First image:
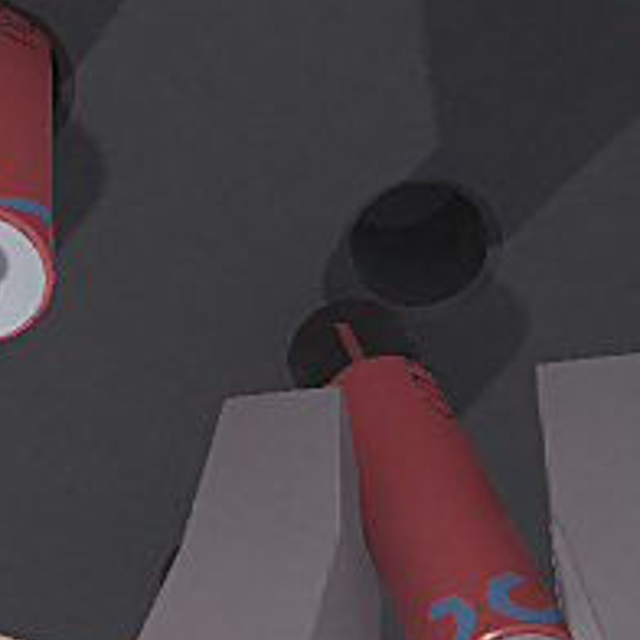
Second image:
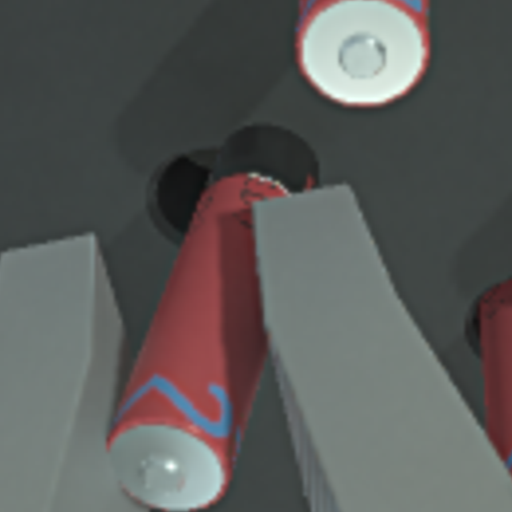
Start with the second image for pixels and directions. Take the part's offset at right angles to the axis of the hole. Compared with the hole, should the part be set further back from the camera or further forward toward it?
Further back

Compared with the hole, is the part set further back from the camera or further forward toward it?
Further forward

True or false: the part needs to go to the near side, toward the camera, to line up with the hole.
False

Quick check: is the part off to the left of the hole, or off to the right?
It's off to the right.

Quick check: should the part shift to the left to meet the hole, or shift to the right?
It should shift to the left.

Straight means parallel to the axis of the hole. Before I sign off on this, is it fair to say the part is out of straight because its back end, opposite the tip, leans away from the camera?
Yes

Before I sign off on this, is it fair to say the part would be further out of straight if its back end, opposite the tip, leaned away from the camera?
Yes

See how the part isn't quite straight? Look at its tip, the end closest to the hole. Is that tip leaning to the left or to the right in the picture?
Right

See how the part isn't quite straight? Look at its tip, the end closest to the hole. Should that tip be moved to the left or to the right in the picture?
Left

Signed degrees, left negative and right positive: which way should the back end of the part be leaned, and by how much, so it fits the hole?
+8°
